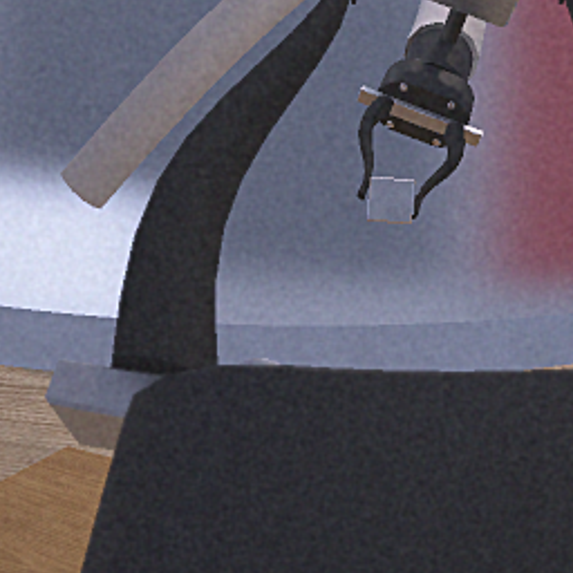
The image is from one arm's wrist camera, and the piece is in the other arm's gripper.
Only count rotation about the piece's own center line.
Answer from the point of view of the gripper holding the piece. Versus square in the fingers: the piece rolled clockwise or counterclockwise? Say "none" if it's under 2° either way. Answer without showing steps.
Clockwise

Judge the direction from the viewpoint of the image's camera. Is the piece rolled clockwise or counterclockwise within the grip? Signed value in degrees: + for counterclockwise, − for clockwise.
16

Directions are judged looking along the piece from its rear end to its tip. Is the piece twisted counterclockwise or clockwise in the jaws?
Clockwise
